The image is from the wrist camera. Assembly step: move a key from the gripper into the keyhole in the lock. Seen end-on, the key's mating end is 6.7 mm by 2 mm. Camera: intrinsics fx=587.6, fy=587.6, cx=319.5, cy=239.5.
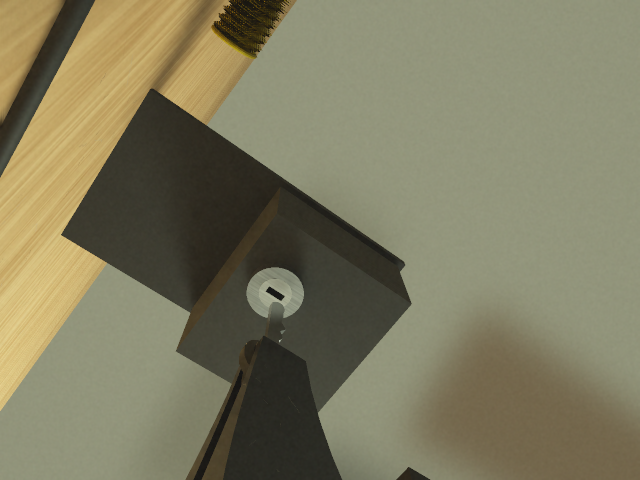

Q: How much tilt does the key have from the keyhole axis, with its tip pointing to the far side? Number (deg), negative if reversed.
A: 1

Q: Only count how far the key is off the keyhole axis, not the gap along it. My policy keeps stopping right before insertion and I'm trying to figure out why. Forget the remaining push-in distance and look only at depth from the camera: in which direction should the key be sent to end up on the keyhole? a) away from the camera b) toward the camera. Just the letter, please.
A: b

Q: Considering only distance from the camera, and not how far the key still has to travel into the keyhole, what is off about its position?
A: It is too far from the camera

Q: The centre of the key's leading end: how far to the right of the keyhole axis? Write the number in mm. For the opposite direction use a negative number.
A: 1.8
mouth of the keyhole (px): [275, 293]
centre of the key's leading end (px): [278, 305]
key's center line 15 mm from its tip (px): [276, 324]
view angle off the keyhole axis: 26°
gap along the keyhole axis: 7.7 mm
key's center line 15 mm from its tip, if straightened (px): [277, 325]
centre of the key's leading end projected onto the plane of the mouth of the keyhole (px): [279, 296]
